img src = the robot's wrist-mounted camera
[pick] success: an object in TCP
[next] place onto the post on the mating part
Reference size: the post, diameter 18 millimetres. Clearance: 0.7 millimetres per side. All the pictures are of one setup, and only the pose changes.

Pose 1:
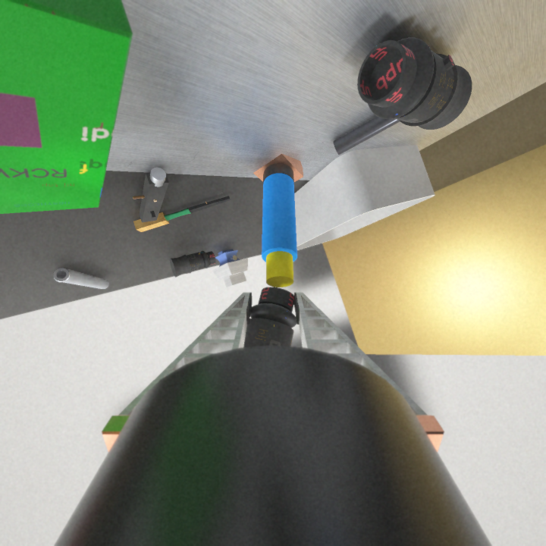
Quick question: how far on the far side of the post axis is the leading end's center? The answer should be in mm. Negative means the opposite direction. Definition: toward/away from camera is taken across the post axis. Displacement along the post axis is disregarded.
4
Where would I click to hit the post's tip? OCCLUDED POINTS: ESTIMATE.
(279, 282)
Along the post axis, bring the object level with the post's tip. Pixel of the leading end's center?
(278, 284)
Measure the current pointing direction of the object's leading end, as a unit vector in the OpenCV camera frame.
[0.23, -0.88, 0.42]
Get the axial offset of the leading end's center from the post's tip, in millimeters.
7 mm

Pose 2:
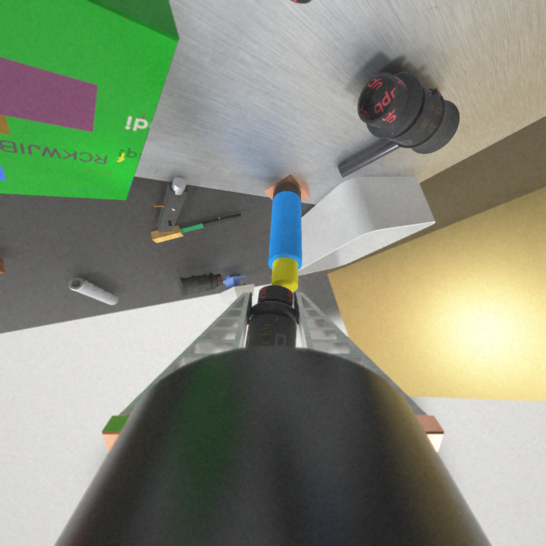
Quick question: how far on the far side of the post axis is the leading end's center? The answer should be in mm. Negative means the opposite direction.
-3
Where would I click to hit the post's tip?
(284, 286)
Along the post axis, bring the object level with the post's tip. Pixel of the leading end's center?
(276, 284)
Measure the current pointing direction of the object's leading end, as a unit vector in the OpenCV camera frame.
[0.10, -0.82, 0.56]
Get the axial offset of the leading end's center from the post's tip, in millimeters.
7 mm

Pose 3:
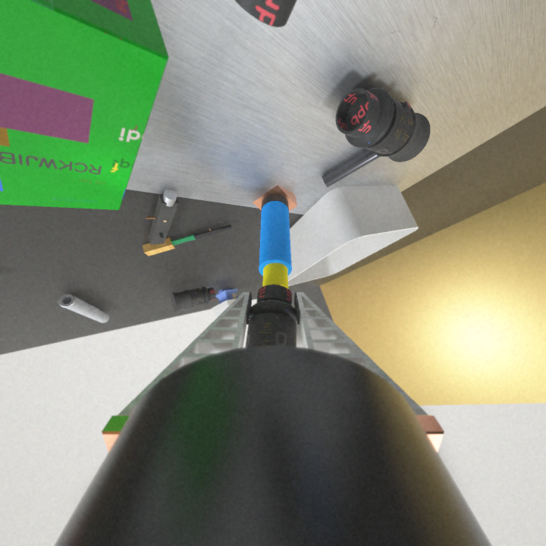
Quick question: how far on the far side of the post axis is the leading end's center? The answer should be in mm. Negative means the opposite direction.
-8
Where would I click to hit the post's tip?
(275, 290)
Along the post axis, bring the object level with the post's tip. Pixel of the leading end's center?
(274, 284)
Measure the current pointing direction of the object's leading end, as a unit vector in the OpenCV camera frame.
[0.07, -0.80, 0.59]
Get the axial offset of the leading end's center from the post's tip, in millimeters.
7 mm

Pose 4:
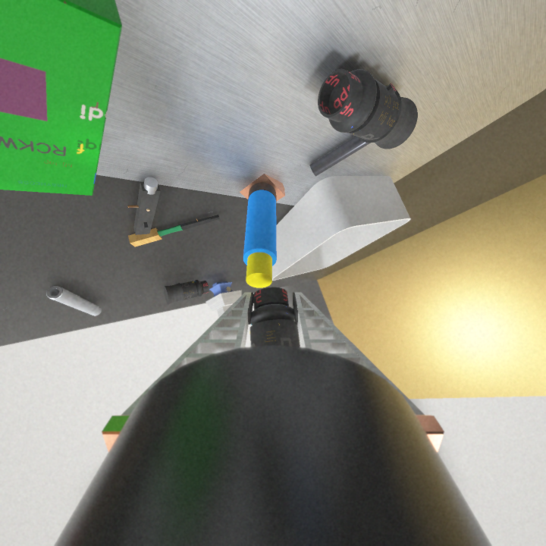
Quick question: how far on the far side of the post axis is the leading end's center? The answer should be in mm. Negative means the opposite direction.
-2
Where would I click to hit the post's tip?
(259, 280)
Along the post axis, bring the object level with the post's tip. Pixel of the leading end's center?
(270, 279)
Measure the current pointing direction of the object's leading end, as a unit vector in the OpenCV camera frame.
[-0.10, -0.89, 0.45]
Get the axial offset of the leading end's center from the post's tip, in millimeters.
12 mm

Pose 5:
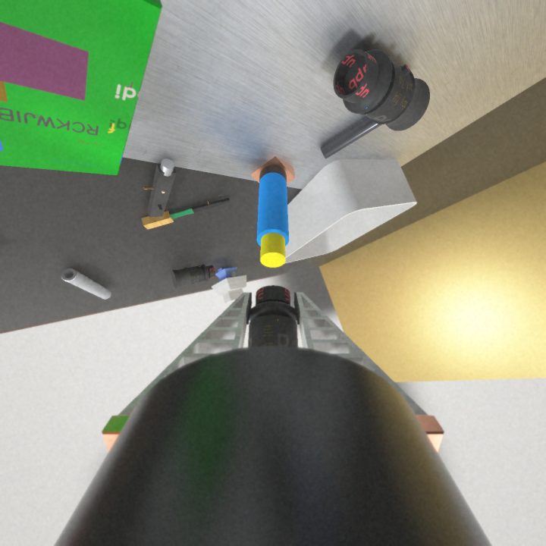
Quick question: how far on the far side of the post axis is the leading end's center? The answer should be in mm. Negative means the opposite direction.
0
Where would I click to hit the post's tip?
(272, 260)
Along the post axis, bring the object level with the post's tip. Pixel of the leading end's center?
(272, 260)
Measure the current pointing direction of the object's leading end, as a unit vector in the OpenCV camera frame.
[0.00, -0.83, 0.55]
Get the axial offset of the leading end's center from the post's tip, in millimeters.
27 mm
